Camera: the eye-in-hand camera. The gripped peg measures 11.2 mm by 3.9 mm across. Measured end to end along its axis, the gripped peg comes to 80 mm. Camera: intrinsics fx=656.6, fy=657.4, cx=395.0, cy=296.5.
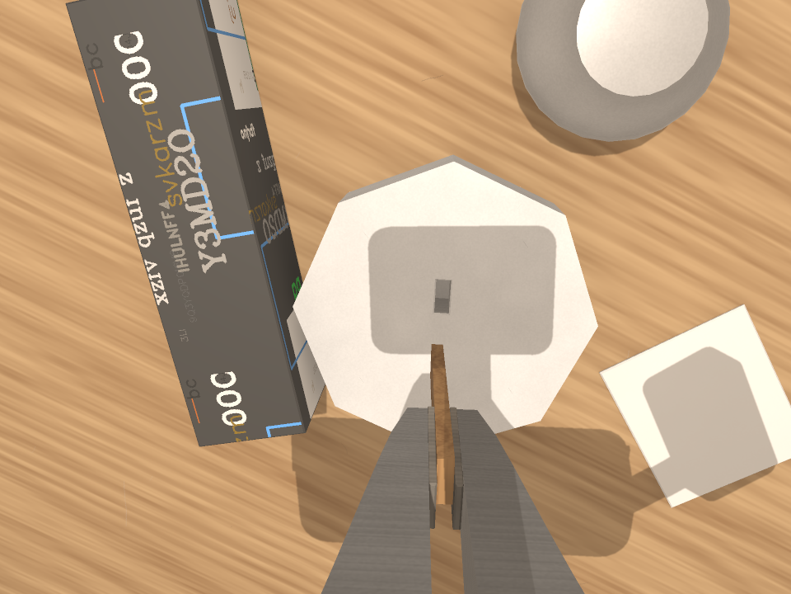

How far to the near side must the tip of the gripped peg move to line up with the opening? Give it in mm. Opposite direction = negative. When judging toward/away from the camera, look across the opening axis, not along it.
14.2
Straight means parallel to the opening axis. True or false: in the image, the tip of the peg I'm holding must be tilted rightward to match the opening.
True
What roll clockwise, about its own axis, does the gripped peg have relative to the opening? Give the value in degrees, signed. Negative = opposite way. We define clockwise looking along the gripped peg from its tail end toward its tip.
-1
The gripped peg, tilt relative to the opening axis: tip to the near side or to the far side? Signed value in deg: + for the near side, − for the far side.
-3
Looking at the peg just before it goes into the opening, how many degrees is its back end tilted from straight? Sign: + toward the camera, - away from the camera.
+3°
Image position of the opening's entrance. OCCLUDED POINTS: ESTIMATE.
(442,297)
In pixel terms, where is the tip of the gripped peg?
(436,359)
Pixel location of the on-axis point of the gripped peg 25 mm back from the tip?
(438,388)
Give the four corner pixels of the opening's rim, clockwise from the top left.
(436,280), (451,280), (448,313), (434,312)
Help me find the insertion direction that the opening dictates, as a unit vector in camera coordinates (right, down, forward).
[0.07, -0.30, 0.95]
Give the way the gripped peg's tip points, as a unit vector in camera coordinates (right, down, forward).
[0.04, -0.25, 0.97]
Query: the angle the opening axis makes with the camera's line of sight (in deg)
18 degrees
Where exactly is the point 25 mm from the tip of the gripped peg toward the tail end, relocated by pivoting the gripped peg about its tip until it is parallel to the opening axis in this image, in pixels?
(435,392)
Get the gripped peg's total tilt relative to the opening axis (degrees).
4 degrees
